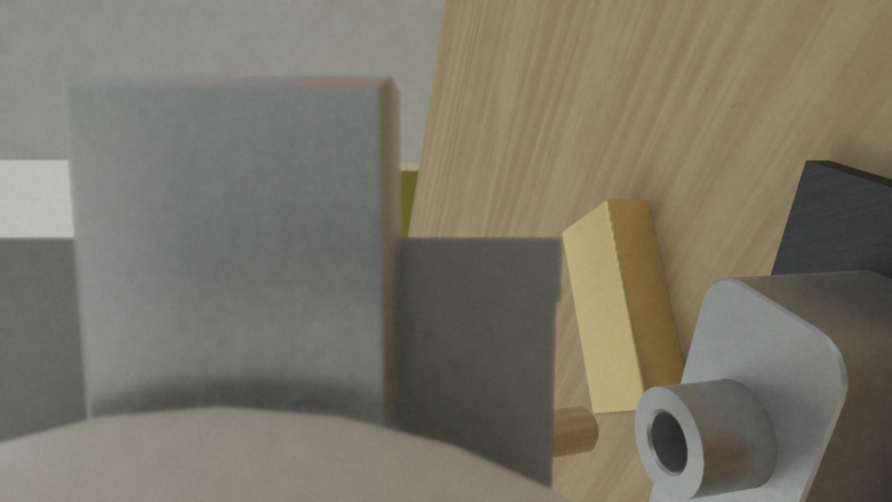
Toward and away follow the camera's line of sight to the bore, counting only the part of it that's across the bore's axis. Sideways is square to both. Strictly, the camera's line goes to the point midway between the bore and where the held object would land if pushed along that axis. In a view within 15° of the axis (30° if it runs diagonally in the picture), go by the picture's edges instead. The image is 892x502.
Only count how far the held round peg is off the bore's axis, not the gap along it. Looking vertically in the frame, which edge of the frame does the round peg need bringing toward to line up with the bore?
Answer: The bottom edge

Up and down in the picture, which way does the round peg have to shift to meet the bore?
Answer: Down

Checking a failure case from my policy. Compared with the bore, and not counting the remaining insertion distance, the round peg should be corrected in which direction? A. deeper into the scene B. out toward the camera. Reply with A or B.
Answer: B

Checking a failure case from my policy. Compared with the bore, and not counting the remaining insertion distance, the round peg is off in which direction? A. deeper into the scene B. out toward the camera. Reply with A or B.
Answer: A

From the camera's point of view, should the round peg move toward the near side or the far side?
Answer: Toward the near side.

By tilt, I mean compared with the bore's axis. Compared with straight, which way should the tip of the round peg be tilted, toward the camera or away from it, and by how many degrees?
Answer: Toward the camera, 3°

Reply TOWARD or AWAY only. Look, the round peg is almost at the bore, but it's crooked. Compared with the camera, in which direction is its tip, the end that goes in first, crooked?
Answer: AWAY
